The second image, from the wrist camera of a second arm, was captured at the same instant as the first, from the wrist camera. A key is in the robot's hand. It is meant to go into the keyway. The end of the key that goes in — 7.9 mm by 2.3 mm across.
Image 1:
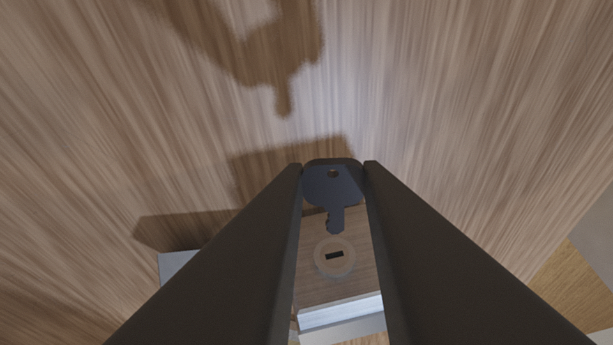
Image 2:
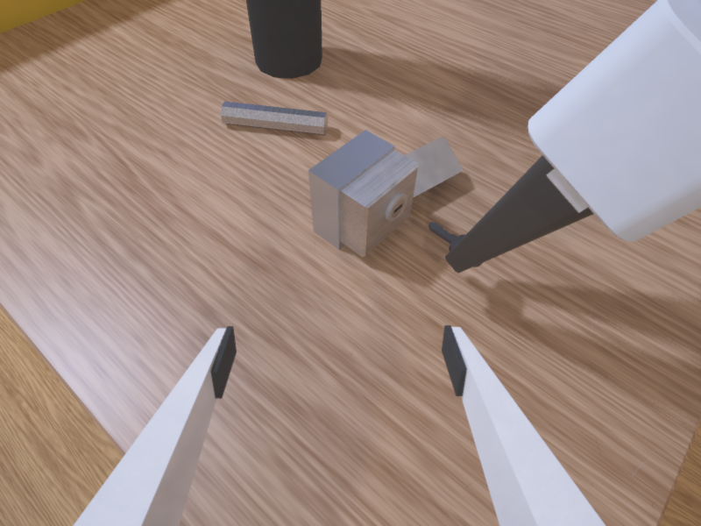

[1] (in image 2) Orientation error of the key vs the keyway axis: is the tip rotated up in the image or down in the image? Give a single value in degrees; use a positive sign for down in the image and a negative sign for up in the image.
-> -1.4
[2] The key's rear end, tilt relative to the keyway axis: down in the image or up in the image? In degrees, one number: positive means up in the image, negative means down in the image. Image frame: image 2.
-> -1.4
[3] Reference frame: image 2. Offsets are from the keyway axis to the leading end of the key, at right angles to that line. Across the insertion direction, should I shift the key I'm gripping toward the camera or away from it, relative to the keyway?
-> I should shift it away from the camera.
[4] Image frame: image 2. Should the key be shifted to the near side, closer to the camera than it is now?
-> No
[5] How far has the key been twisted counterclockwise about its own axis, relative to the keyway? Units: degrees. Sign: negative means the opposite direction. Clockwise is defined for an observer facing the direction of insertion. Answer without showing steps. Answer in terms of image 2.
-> -13.7
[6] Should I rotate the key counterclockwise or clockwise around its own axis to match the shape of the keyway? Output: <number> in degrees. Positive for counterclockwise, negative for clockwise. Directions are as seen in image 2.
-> 13.7
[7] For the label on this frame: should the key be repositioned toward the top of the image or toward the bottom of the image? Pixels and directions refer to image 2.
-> Bottom
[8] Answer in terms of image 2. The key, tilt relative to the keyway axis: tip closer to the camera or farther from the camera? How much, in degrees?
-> Closer, 1.6 deg
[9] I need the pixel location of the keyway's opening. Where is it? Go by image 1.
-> (334, 255)
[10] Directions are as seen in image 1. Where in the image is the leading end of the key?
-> (334, 232)
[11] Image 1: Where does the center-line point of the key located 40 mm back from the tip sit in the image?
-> (332, 163)
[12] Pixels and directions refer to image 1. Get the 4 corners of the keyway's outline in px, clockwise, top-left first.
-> (324, 254), (342, 250), (344, 255), (326, 260)
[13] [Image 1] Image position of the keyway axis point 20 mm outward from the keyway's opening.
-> (334, 231)
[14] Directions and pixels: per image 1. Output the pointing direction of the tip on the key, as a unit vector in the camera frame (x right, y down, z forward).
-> [0.07, 0.69, 0.72]
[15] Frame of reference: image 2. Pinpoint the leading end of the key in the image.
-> (429, 223)
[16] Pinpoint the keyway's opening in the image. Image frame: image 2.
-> (398, 208)
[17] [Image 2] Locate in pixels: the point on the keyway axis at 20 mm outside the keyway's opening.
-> (422, 223)
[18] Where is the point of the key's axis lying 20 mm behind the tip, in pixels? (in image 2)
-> (455, 241)
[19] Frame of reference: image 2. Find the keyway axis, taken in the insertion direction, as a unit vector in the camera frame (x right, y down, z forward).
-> [-0.74, -0.54, 0.39]
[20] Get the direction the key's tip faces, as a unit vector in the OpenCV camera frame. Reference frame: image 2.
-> [-0.74, -0.57, 0.36]
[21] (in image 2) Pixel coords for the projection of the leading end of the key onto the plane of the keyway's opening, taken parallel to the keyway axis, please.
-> (399, 204)
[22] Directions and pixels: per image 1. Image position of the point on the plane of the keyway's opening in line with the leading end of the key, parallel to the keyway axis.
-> (335, 261)
